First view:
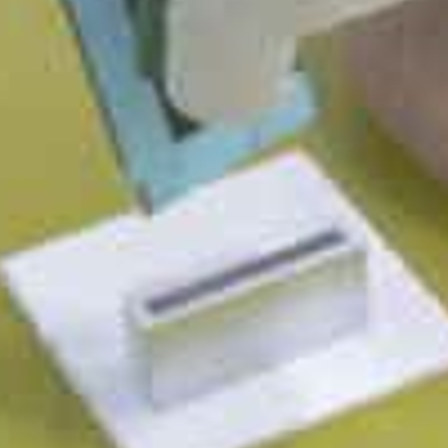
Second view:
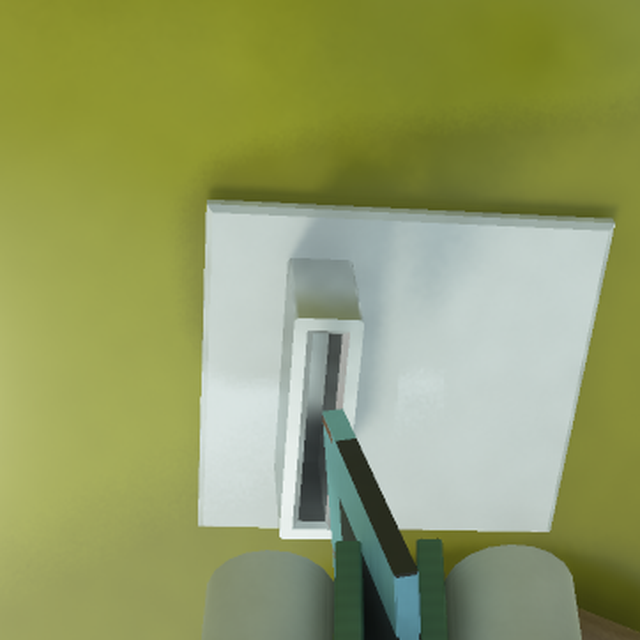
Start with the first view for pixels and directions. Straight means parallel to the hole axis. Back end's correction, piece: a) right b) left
a
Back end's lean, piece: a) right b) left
b
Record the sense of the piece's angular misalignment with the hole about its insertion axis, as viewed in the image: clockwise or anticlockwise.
anticlockwise
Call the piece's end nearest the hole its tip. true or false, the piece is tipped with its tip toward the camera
true
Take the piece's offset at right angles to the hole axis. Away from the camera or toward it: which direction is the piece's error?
Away from the camera.
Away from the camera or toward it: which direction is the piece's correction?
Toward the camera.
